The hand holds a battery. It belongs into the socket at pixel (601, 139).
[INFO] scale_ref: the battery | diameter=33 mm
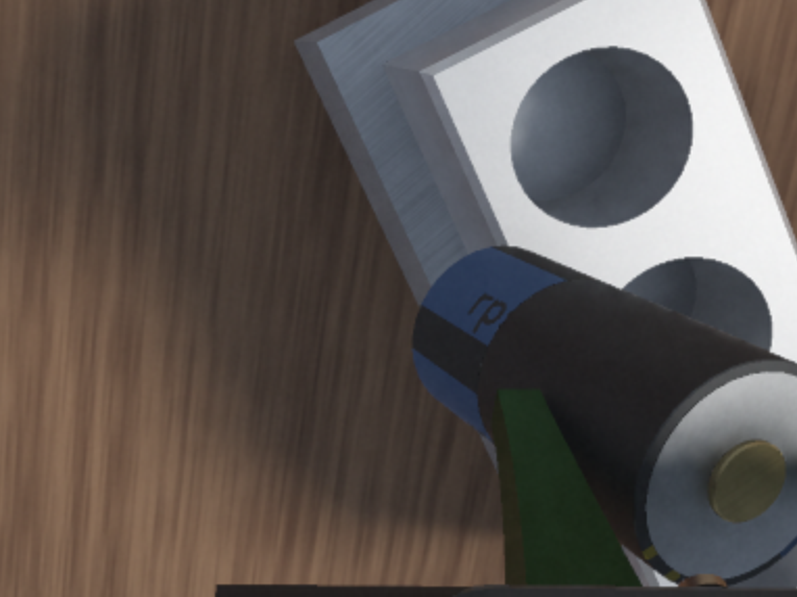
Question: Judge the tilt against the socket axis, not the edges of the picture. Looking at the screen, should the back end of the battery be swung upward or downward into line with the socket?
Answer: upward
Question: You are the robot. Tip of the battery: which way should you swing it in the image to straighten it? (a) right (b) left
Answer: a
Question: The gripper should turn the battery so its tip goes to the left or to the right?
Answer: So the tip goes to the right.
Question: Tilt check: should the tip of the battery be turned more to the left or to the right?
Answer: right
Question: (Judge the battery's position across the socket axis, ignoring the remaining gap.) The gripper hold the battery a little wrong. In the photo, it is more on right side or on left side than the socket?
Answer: Left side
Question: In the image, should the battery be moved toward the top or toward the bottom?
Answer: Top
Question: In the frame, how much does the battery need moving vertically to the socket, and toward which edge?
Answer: 35.0 mm, toward the top edge
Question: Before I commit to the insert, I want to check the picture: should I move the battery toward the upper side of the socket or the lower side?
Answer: Move it toward the upper side in the picture.
